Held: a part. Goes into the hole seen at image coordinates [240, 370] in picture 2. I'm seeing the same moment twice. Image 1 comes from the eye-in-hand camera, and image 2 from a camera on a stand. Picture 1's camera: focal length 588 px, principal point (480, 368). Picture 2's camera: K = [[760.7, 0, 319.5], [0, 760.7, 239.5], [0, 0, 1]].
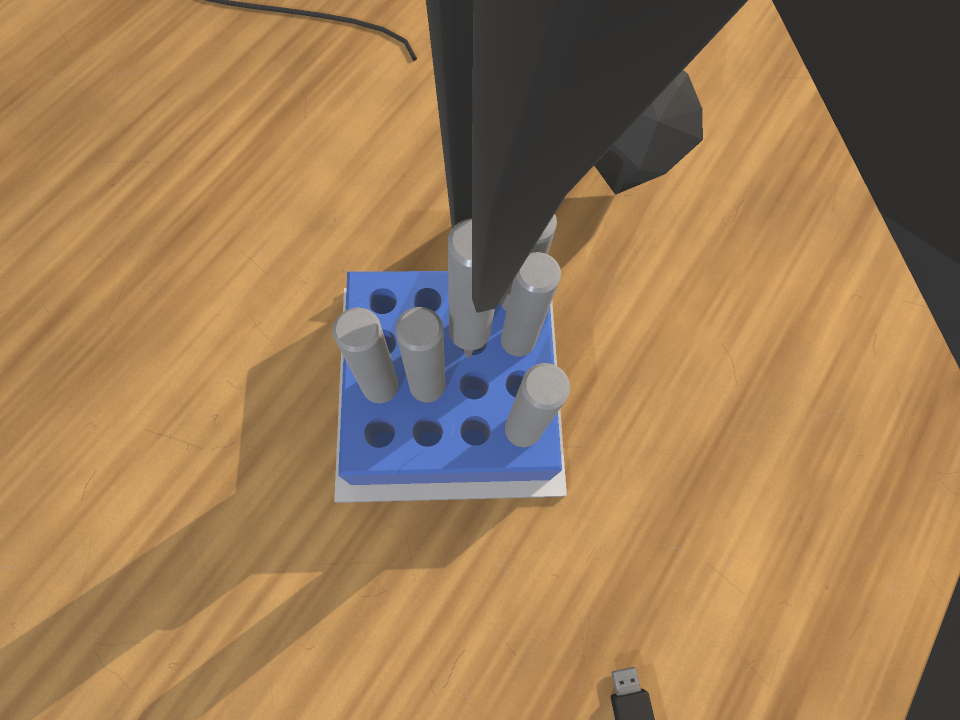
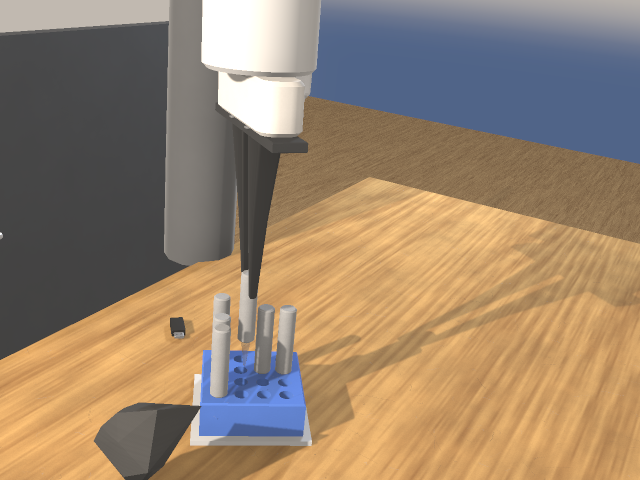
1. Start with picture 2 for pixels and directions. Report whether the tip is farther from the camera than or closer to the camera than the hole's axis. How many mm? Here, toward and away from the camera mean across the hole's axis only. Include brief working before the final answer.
Picture 2: tip at (244, 365), hole at (240, 370)
Picture 1: tip at (468, 356), hole at (474, 385)
Let g be the gap along the axis, d the offset away from picture 2's camera, and s the offset to the right in picture 2
s ≈ 2.4 mm
In picture 2 it looks 3.1 mm out along the axis: 0.85 g + 0.53 d = 3.1
In picture 1 it looks 8.8 mm out along the axis: 0.29 g - 0.95 d - 0.08 s = 8.8
Solving: g = 8.0 mm, d = -7.0 mm
Final answer: 7.0 mm closer

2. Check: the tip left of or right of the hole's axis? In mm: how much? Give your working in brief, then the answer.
Tip at (244, 365), hole at (240, 370)
Gap along the axis ≈ 8.1 mm
Pushed straight in, it lands at (243, 375)
Its miss has a component of 3.4 px right
Scale that way ≈ 1.41 px/mm
Offset = 3.4 / 1.41 = 2.4 mm
Final answer: 2.4 mm right

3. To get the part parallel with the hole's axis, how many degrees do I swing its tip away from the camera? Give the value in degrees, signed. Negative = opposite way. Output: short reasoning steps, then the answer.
Tip at (244, 365)
50 mm back along its center line: (248, 302)
If it were straight, that would be at (248, 302)
The difference has a component of 0.0 px farther from the camera
At about 0.67 px/mm, that's 0.0 / 0.67 = 0.0 mm
Its top leans asin(0.0 / 50) = 0° that way
Final answer: 0
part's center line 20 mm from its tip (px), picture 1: (469, 333)
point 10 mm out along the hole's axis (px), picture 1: (475, 376)
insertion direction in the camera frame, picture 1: [-0.04, 0.31, 0.95]
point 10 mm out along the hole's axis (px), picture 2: (241, 358)
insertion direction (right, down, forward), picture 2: [-0.09, 0.92, 0.37]
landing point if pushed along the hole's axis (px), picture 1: (467, 364)

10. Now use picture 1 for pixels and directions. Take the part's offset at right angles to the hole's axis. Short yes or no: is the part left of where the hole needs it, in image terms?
Yes

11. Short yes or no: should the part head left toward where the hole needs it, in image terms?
No
